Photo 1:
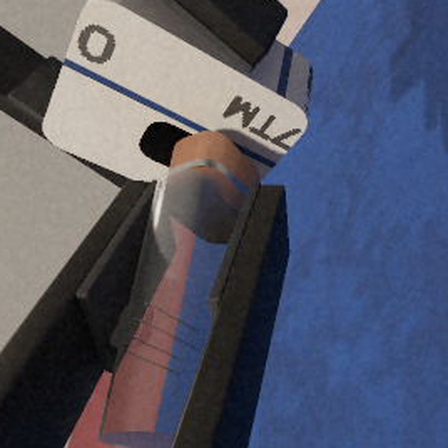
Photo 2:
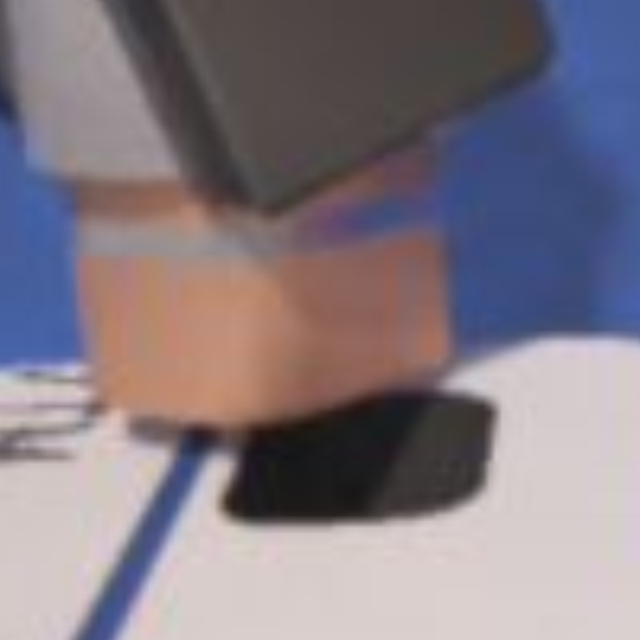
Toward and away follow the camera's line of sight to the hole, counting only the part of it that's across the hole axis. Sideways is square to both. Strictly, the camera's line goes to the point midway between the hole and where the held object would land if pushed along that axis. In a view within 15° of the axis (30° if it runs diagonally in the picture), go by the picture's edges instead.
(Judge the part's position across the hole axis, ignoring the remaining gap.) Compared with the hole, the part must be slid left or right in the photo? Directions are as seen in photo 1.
Left
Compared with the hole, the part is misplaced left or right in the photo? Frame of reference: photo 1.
Right
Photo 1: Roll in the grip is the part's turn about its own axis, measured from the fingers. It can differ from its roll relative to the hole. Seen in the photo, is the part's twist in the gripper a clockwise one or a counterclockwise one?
It's a counterclockwise twist.
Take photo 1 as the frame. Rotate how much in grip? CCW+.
-25°
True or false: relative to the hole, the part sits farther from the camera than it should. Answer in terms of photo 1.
False
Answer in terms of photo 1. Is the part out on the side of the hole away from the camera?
No
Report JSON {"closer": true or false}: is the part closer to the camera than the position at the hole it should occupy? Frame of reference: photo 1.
{"closer": true}
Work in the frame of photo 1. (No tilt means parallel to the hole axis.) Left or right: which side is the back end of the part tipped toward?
Right
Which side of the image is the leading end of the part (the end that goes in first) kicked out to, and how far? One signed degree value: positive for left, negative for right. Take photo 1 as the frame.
4°
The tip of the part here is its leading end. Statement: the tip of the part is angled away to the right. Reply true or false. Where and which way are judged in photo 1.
false
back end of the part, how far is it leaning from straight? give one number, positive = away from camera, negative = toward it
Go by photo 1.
+3°
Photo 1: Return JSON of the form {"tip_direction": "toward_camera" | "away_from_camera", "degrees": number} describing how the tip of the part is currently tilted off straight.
{"tip_direction": "toward_camera", "degrees": 3}
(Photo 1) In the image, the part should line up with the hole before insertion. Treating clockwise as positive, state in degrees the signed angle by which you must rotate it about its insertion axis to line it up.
-29°
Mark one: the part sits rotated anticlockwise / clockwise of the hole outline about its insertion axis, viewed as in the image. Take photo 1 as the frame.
clockwise
